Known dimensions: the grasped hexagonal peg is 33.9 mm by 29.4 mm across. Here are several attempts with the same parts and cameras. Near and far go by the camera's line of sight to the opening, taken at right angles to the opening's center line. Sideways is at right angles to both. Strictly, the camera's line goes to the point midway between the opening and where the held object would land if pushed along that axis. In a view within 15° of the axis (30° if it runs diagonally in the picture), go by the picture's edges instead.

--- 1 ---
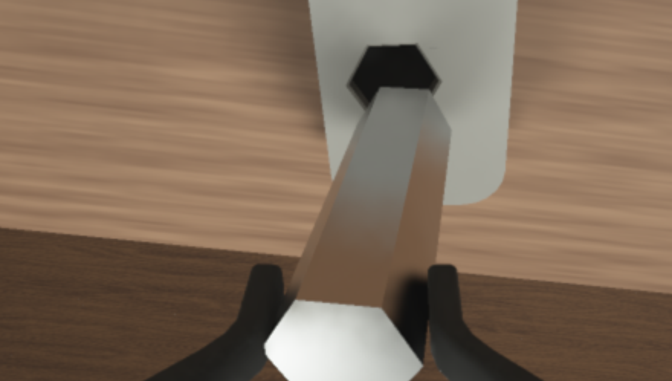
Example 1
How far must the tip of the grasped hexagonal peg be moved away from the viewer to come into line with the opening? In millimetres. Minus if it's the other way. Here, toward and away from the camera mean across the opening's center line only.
-7.2
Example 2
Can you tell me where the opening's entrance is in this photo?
x=393, y=83

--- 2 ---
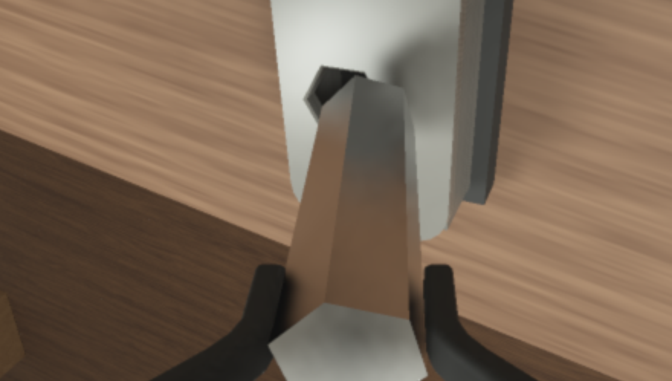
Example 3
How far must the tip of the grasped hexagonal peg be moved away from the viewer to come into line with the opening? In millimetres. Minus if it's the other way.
16.1
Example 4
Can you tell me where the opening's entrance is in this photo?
x=344, y=106

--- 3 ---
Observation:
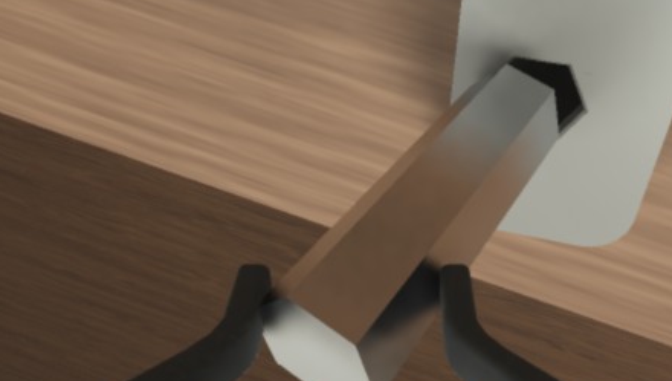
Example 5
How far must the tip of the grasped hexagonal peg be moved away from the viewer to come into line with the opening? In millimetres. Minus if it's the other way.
0.3
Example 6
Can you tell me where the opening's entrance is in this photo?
x=533, y=102

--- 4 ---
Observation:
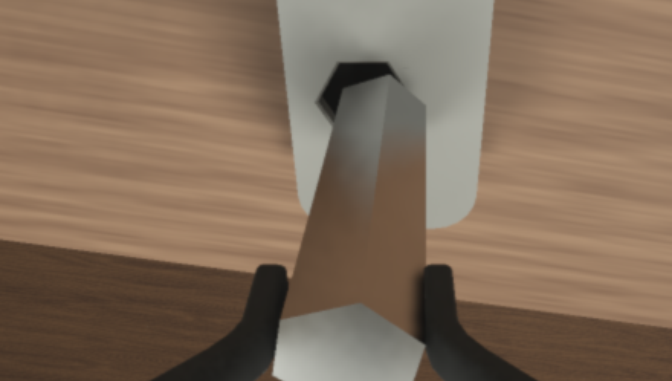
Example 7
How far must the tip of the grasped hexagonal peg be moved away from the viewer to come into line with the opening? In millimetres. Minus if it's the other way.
-0.8
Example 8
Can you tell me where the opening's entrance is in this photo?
x=364, y=102

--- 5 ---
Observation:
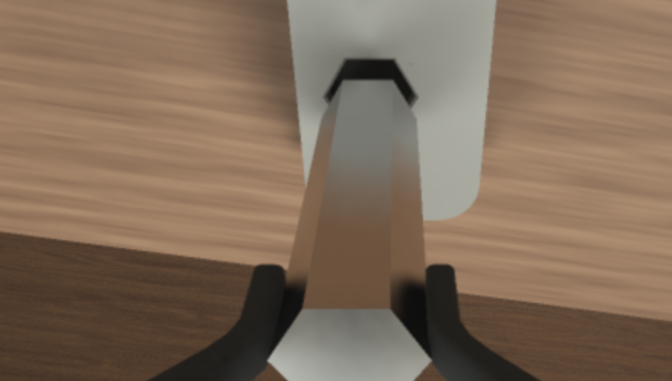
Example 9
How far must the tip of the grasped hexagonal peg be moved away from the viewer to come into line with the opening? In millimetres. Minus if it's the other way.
0.0
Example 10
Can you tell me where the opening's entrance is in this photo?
x=370, y=97

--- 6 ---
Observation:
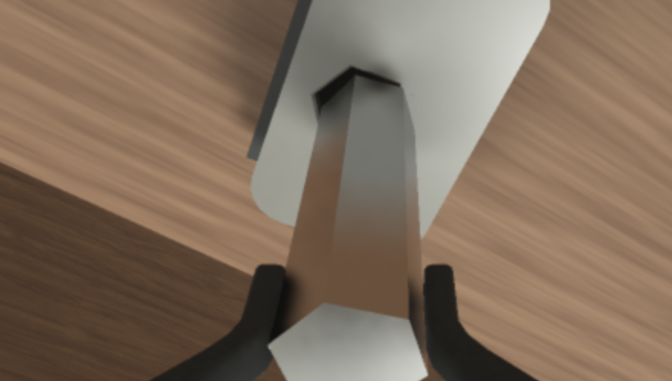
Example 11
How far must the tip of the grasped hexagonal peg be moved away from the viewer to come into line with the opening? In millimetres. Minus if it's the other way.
-1.1
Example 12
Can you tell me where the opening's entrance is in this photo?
x=359, y=112
